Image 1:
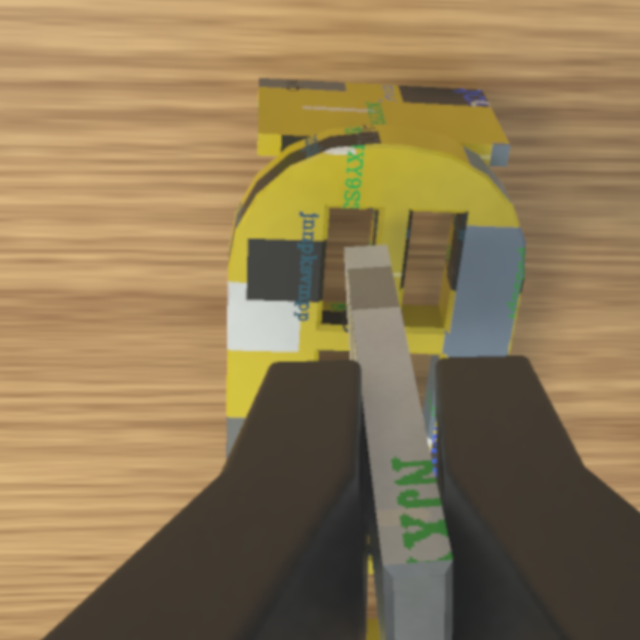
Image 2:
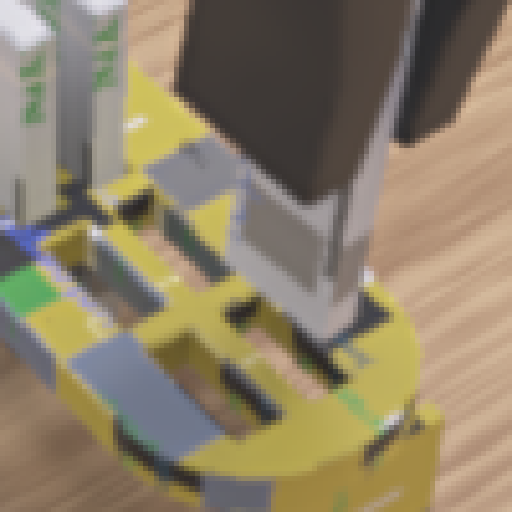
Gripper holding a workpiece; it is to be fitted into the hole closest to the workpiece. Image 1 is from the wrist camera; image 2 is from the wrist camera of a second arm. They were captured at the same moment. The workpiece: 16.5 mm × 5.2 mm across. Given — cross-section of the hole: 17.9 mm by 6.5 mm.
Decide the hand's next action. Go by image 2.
Swing the workpiece's tail end 3° to the left, pivoting on its tip. Turn it 7° clockwise, as seen from its tail end. Shift the workpiece 1.9 mm away from the viewer. Then slide it straight in.
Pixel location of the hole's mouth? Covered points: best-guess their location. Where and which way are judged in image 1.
[349, 271]
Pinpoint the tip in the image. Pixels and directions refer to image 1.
[367, 304]
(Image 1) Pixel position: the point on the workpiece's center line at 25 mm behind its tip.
[384, 416]
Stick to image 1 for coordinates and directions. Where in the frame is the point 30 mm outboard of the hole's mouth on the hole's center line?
[368, 406]
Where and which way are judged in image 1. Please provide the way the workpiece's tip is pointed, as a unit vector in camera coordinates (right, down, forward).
[-0.06, -0.52, 0.85]
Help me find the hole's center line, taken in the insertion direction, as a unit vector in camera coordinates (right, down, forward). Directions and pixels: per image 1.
[-0.07, -0.57, 0.82]
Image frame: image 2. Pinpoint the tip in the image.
[287, 295]
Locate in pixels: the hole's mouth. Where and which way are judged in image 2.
[285, 343]
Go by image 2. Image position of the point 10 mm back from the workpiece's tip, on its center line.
[297, 237]
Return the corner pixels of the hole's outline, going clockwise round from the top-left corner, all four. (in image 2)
[219, 311], [260, 289], [353, 375], [311, 399]
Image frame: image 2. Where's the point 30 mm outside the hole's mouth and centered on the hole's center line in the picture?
[302, 163]
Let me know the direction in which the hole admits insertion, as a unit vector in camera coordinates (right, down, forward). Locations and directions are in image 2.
[0.04, 0.68, 0.73]
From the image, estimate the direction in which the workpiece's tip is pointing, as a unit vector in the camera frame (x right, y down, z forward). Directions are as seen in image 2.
[-0.01, 0.65, 0.76]
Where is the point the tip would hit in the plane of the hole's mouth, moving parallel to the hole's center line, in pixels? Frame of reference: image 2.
[282, 354]
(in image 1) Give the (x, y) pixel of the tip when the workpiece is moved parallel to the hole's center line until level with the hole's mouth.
[361, 264]
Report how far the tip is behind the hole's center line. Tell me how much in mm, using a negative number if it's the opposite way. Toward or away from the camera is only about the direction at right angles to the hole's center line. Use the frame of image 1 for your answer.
-0.8
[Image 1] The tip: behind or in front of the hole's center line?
in front
